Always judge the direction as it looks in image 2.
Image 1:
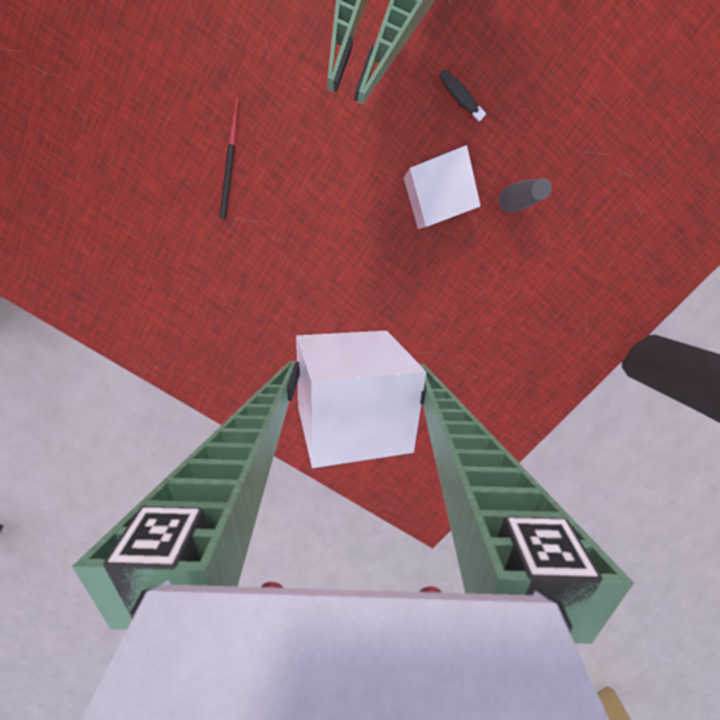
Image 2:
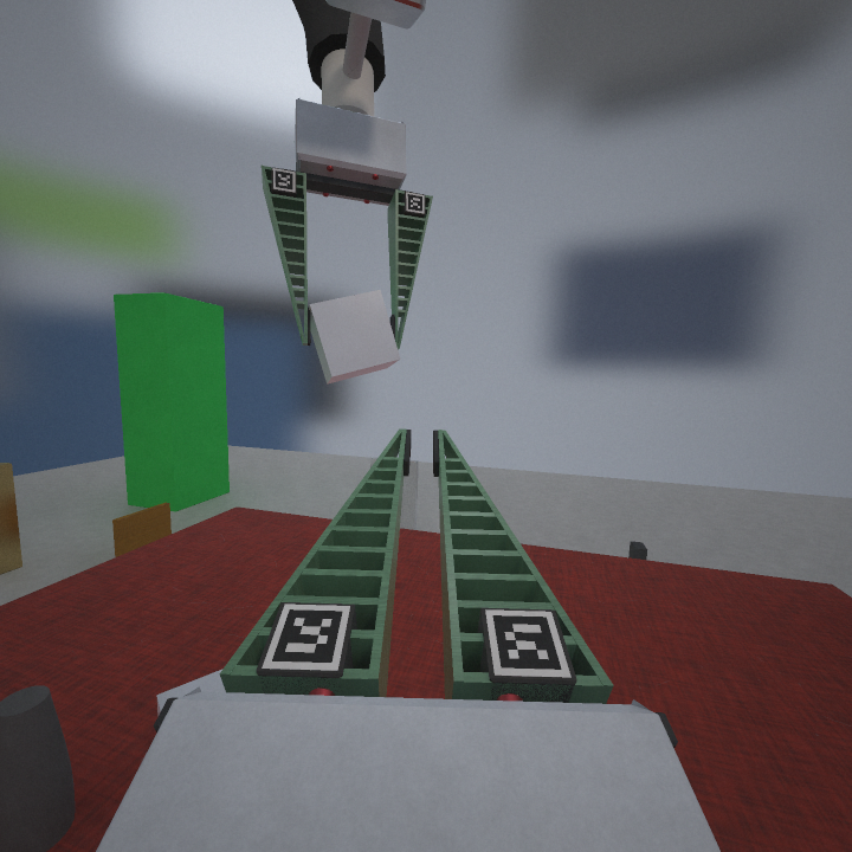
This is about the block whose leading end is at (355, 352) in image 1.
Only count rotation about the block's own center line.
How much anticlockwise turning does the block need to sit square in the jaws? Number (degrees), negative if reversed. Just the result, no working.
-16
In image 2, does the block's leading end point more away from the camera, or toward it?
toward
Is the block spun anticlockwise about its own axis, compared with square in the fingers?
yes
